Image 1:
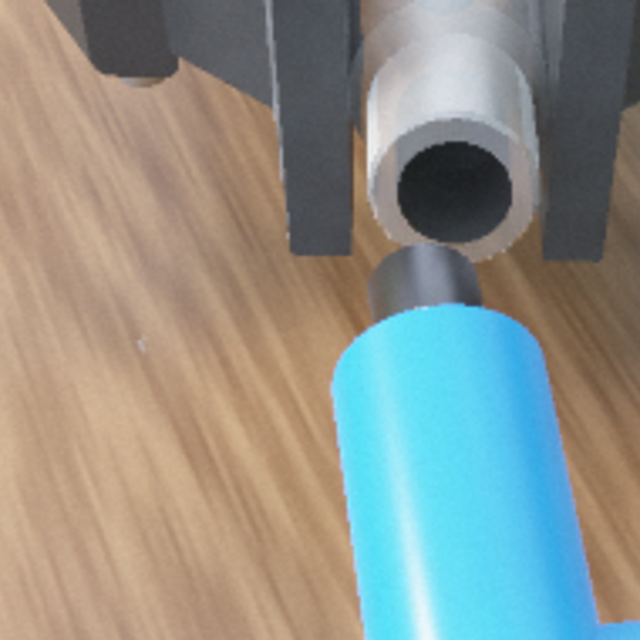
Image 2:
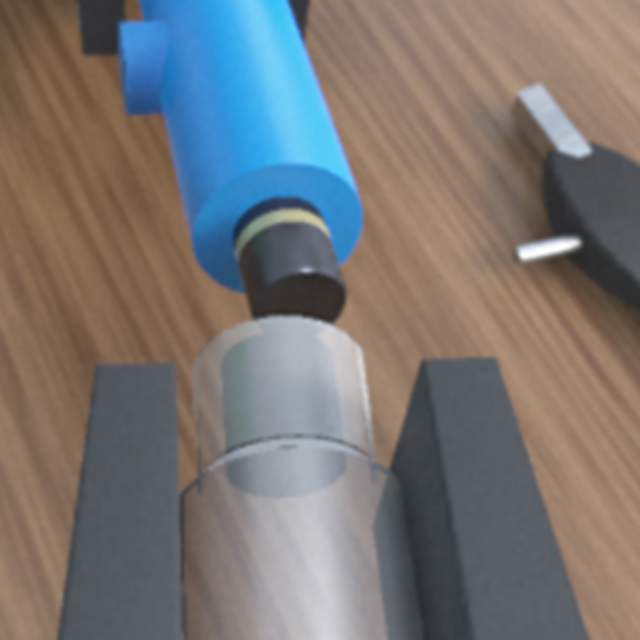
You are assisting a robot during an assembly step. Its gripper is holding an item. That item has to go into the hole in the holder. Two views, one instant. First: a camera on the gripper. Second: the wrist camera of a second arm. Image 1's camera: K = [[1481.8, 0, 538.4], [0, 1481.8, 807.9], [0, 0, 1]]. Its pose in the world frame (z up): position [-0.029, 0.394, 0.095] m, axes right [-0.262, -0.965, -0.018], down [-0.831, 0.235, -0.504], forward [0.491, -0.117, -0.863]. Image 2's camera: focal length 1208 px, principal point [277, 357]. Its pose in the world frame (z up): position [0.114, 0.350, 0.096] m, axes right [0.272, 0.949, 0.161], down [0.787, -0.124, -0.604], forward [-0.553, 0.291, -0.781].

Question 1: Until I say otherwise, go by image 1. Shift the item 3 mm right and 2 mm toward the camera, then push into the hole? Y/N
No. Swing the item's rear end 5.9° left and 8.4° toward the camera, pivoting on its tip. Then make that move, and slide it straight in.
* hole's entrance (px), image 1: [454, 194]
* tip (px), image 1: [422, 283]
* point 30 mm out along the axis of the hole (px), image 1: [470, 489]
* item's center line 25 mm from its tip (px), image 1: [472, 574]
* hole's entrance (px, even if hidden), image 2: [277, 364]
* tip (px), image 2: [299, 306]
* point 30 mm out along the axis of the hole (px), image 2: [253, 89]
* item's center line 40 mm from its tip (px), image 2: [221, 35]
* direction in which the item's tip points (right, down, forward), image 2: [0.19, 0.72, -0.66]
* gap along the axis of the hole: 7 mm
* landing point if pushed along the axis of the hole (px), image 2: [307, 380]
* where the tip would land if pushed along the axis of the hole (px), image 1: [420, 221]
